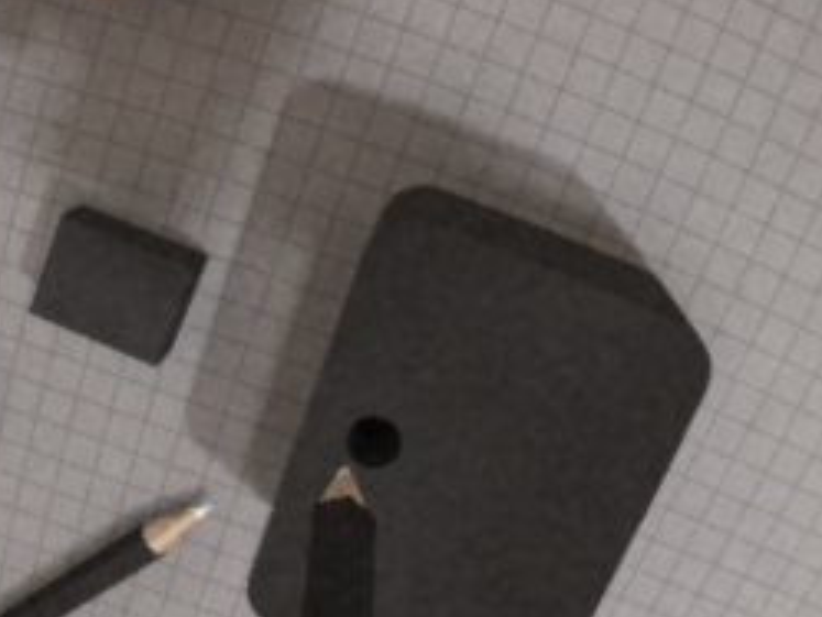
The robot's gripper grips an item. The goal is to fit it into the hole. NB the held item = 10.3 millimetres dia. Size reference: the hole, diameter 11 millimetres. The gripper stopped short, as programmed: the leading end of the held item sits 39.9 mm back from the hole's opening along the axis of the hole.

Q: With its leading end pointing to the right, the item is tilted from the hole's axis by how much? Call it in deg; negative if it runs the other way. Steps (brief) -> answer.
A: Leading end at (345, 469)
30 mm back along its center line: (337, 564)
If it were straight, that would be at (322, 554)
The difference has a component of 17.6 px to the right
At about 7.42 px/mm, that's 17.6 / 7.42 = 2.4 mm
Its tail end leans asin(2.4 / 30) = 5° that way, so its leading end points to the left
=> -5
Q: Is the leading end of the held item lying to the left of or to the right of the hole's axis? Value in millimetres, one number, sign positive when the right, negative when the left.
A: -3.7
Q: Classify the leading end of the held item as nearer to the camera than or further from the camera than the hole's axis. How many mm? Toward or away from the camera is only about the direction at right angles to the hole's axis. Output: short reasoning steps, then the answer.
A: Leading end at (345, 469), hole at (373, 442)
Gap along the axis ≈ 39.9 mm
Pushed straight in, it lands at (366, 389)
Its miss has a component of 49.6 px nearer to the camera
Scale that way ≈ 4.86 px/mm
Offset = 49.6 / 4.86 = 10.2 mm
=> nearer, 10.2 mm
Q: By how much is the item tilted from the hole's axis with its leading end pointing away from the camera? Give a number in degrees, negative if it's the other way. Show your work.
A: Leading end at (345, 469)
30 mm back along its center line: (337, 564)
If it were straight, that would be at (322, 554)
The difference has a component of 7.0 px further from the camera
At about 6.56 px/mm, that's 7.0 / 6.56 = 1.1 mm
Its tail end leans asin(1.1 / 30) = 2° that way, so its leading end points nearer to the camera
=> -2
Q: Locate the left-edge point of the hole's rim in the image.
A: (346, 435)
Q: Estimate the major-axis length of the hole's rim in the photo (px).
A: 57 px
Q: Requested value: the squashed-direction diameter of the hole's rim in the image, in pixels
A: 52 px
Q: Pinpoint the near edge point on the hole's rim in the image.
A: (380, 416)
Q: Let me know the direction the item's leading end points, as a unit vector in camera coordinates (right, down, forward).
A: [0.05, -0.52, 0.85]
